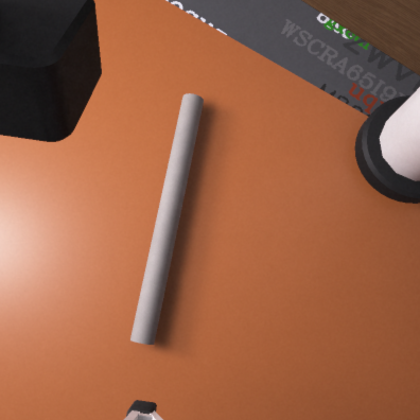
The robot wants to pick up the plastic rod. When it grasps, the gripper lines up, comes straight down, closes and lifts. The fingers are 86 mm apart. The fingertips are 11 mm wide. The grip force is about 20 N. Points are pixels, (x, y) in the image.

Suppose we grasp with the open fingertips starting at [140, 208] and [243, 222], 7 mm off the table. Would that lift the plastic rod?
Yes
